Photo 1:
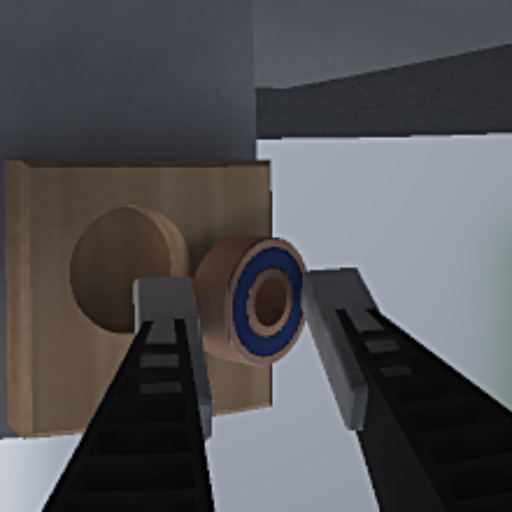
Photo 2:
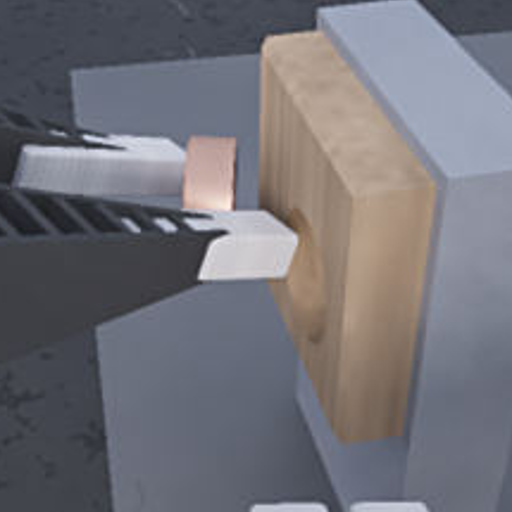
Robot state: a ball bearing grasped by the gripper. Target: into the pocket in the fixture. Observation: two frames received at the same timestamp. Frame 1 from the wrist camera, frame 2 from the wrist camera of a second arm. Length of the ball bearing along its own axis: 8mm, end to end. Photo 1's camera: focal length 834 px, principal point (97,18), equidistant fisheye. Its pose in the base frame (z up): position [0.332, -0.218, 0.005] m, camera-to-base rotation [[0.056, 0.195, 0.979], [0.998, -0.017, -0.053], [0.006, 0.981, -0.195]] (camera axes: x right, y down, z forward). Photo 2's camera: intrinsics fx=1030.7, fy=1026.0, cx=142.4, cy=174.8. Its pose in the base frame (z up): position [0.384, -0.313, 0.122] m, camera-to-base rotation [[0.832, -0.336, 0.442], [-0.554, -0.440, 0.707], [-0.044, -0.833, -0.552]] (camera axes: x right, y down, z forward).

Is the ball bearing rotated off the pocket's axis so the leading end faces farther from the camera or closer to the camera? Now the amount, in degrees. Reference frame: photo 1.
Closer, 17°

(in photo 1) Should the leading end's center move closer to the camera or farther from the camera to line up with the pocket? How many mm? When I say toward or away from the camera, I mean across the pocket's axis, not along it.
Closer, 16.2 mm

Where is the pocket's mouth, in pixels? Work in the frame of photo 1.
(131,270)

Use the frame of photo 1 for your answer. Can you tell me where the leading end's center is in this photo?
(235,297)

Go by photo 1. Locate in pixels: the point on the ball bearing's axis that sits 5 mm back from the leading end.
(258,300)

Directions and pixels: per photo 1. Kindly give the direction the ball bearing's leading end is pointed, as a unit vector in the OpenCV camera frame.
[-0.61, 0.14, 0.78]

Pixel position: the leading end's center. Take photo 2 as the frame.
(233,201)

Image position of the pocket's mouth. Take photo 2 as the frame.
(304,275)

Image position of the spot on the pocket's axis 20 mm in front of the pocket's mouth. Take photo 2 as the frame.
(177,294)

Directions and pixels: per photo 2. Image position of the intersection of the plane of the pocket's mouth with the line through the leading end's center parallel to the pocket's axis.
(277,195)

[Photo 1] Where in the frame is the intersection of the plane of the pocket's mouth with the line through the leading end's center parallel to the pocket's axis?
(214,292)
